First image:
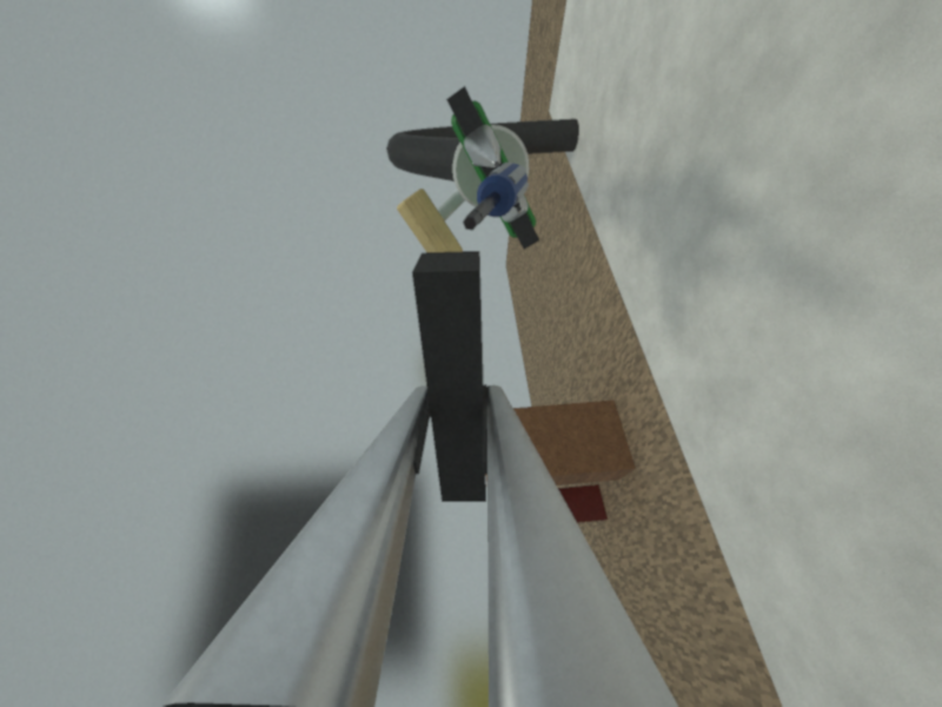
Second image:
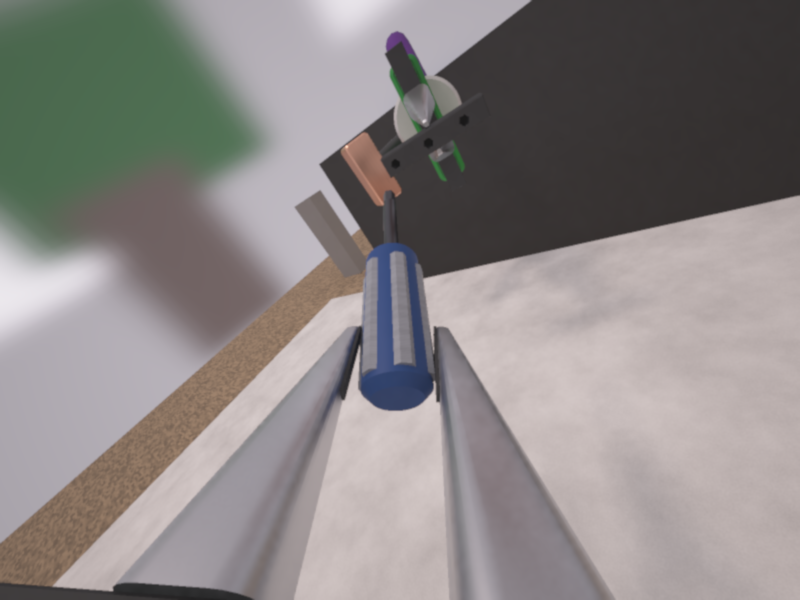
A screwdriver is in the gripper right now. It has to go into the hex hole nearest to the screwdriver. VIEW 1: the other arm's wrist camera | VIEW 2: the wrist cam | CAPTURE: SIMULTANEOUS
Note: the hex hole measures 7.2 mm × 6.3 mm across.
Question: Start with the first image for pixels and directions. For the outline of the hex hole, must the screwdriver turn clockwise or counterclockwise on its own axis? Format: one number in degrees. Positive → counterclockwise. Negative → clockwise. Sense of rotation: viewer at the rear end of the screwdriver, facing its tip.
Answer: 21.2
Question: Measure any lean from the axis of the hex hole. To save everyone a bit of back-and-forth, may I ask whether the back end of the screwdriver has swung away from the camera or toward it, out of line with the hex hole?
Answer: Toward
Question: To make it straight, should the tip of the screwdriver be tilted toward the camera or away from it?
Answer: The tip should be tilted 3.9° toward the camera.
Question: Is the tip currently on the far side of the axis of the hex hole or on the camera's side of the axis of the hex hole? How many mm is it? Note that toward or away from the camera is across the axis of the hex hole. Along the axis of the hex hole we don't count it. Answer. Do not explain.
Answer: Camera's side, 1 mm
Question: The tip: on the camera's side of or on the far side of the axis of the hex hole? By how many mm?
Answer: Camera's side, 1 mm
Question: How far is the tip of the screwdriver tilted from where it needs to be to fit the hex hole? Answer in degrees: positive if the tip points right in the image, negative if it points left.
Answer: -12.0°
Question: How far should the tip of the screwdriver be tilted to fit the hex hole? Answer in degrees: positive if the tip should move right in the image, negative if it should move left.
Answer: +12.0°
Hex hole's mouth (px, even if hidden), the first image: (454, 282)
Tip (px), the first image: (469, 223)
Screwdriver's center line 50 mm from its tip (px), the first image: (492, 200)
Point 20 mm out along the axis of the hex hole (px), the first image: (459, 259)
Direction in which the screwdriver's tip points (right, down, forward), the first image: [-0.24, 0.54, -0.81]
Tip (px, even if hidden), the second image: (389, 194)
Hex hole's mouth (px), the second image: (395, 164)
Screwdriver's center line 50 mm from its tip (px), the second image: (391, 250)
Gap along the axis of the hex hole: 70 mm
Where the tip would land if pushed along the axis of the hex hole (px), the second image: (396, 166)
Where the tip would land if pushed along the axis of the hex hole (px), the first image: (461, 281)
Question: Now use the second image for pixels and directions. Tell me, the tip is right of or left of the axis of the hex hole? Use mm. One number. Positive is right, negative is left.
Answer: 1
